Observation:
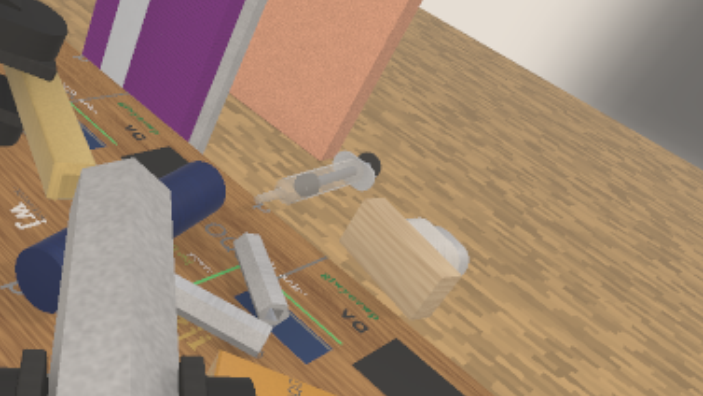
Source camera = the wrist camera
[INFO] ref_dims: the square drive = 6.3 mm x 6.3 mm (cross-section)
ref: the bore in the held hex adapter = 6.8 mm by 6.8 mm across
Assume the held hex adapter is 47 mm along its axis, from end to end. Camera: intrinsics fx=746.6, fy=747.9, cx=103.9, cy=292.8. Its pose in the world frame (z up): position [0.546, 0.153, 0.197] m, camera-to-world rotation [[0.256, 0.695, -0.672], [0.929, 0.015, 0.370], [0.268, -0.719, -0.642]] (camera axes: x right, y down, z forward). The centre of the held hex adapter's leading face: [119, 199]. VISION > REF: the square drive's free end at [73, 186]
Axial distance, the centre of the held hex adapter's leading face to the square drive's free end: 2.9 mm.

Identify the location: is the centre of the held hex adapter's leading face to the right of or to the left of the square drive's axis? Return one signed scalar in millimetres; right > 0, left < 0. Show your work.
Leading end at [119, 199], square drive at [73, 186]
Gap along the axis ≈ 2.9 mm
Pushed straight on, it lands at [113, 186]
Its miss has a component of 37.6 px right
Scale that way ≈ 7.06 px/mm
Offset = 37.6 / 7.06 = 5.3 mm
Answer: 5.3
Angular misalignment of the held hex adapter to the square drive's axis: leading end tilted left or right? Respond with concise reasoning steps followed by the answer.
Leading end at [119, 199]
30 mm back along its center line: [113, 354]
If it were straight, that would be at [190, 362]
The difference has a component of 68.1 px left
At about 8.92 px/mm, that's 68.1 / 8.92 = 7.6 mm
Its tail end leans asin(7.6 / 30) = 15° that way, so its leading end points right
Answer: Right
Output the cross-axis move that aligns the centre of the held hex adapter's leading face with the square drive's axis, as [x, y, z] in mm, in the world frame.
[0.0, -6.0, -0.5]
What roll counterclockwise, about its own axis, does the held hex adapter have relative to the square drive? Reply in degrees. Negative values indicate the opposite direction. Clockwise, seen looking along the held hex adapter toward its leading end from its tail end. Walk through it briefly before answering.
Across its leading end, its midline runs from [75, 189] to [162, 210]
Matched to the square drive, that would run from [75, 189] to [162, 209]
So it's rolled about 1° clockwise
Answer: -1
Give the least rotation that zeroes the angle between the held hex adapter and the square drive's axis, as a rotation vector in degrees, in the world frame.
[0, 0, 18]
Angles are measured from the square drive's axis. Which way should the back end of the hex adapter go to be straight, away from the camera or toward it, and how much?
Away from the camera, 10 degrees.
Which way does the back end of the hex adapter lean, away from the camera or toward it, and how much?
Toward the camera, 10 degrees.
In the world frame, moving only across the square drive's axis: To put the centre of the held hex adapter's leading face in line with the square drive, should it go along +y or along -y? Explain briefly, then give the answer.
Move right ≈ -5.3 mm, along [0.00, 0.84, 0.54]
Move to the far side ≈ -2.9 mm, along [-0.01, 0.54, -0.84]
y: -5.3 × 0.84 + -2.9 × 0.54 = -6.0 mm
Answer: -y
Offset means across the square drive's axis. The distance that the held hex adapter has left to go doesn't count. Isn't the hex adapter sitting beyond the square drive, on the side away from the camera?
Yes
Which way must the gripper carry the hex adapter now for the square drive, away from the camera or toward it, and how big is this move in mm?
Toward the camera, 2.9 mm.
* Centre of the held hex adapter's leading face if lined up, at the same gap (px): [78, 199]
